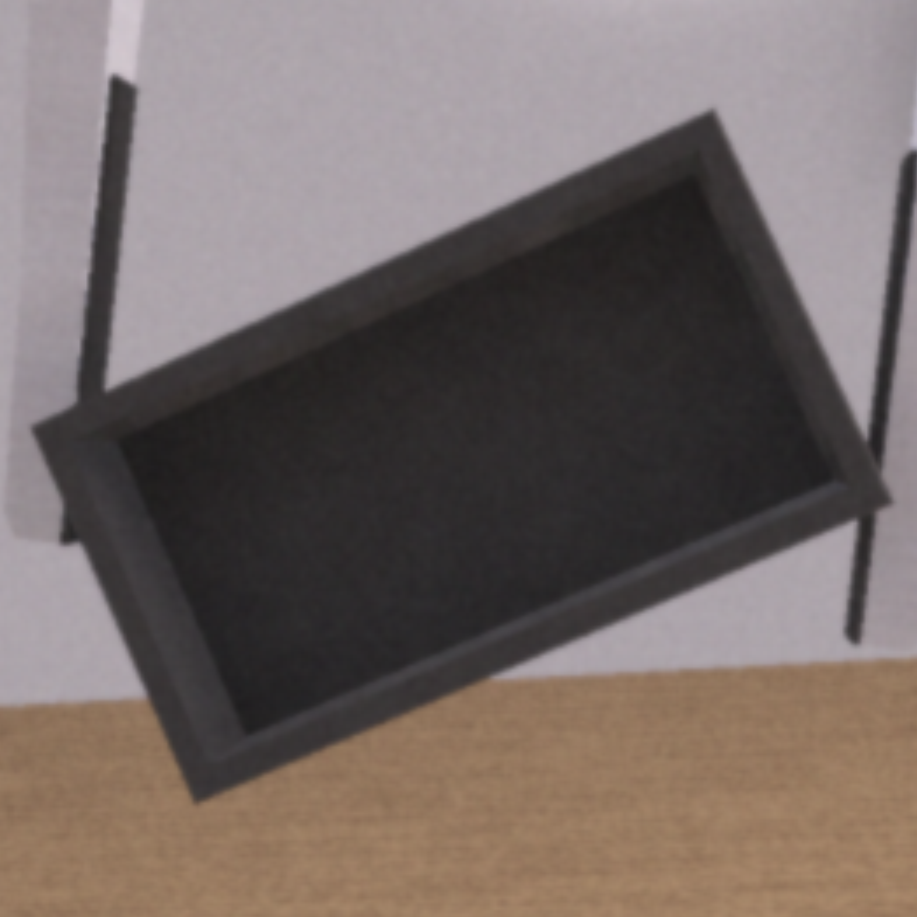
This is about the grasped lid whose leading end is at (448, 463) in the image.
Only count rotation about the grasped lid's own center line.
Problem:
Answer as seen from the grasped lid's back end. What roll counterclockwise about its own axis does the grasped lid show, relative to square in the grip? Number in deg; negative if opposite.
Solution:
-31
